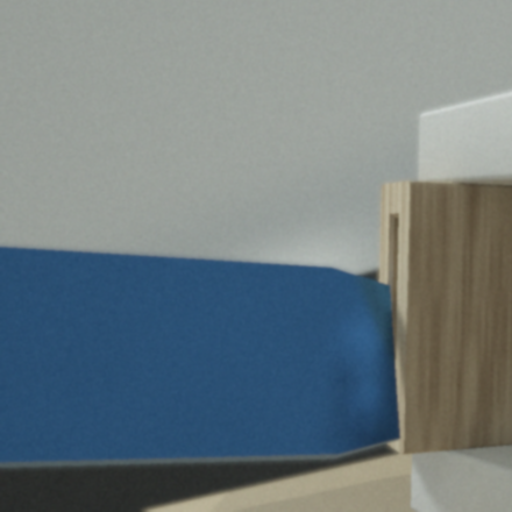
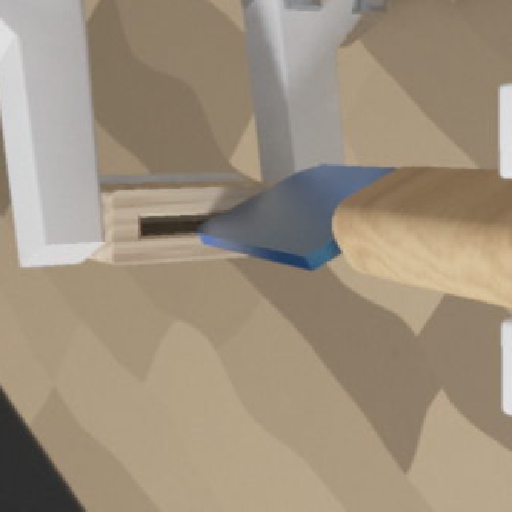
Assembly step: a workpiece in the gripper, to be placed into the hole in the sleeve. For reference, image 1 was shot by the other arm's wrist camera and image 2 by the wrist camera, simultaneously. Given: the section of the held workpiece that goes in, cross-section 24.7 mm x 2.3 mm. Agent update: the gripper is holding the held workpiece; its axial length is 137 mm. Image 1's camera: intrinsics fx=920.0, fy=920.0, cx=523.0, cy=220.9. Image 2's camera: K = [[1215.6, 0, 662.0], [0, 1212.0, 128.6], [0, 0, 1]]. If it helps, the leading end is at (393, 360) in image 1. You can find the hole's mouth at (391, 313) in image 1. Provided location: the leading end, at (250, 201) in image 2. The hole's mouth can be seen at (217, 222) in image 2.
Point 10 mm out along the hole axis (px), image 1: (317, 314)
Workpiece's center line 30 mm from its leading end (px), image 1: (144, 355)
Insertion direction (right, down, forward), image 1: [0.90, 0.02, 0.43]
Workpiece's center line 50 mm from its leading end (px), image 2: (357, 215)
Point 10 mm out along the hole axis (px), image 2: (237, 225)
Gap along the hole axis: 1 mm
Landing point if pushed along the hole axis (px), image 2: (248, 201)
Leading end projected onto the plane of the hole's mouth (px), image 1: (399, 359)

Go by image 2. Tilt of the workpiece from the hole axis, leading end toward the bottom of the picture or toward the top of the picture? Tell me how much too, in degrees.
Up, 1 degree

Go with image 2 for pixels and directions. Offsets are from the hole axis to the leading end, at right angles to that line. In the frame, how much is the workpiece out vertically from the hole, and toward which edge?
4 mm, toward the top edge

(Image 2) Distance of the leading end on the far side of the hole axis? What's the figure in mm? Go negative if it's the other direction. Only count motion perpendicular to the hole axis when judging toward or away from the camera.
5

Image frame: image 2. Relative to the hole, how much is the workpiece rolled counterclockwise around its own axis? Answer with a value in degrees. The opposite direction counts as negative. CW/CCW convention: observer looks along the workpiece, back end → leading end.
27

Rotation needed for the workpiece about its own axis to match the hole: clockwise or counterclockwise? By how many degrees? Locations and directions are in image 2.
Clockwise, 27 degrees

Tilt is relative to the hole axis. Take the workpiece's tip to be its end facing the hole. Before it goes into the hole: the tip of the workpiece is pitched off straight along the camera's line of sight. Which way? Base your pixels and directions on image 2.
Away from the lens

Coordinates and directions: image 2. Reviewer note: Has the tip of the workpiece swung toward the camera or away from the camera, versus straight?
The tip has swung 3° away from the camera.
